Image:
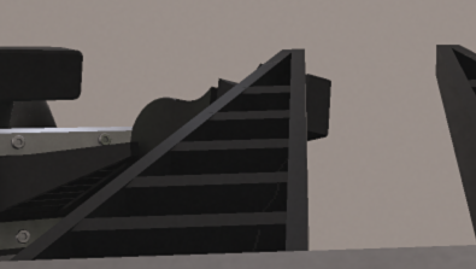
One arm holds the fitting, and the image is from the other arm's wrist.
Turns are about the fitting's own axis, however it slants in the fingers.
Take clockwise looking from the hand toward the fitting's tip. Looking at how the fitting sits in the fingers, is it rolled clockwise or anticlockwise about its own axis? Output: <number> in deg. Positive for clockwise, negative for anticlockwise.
-12
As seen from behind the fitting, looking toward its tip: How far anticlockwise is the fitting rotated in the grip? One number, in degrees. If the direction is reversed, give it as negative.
12
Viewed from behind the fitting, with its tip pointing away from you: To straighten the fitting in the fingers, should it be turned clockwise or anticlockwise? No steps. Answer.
clockwise
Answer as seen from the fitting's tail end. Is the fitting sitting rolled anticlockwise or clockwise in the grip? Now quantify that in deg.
anticlockwise, 12°
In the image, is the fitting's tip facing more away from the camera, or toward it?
toward
